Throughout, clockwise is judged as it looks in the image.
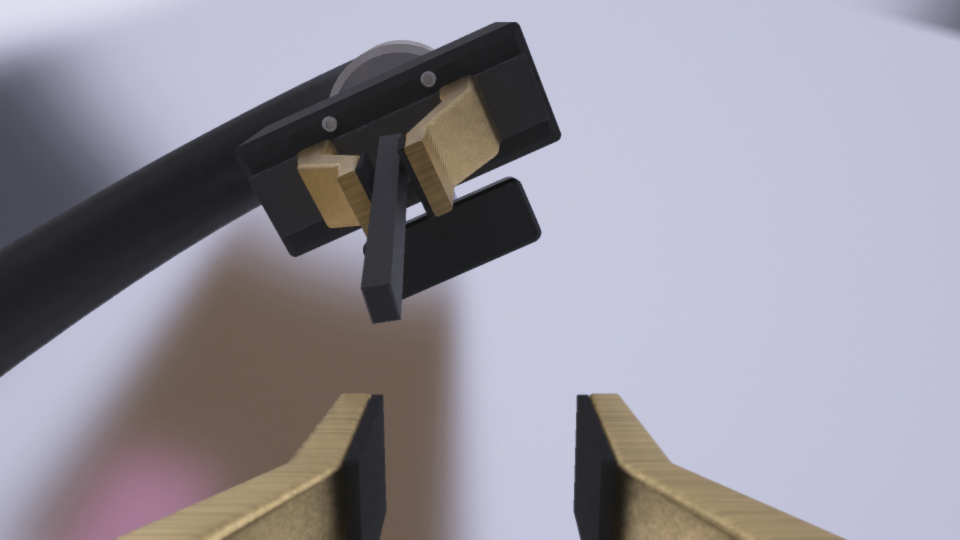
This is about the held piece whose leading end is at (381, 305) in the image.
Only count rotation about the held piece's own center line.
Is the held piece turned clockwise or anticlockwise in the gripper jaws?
Clockwise

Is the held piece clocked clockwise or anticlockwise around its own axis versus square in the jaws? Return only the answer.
Clockwise
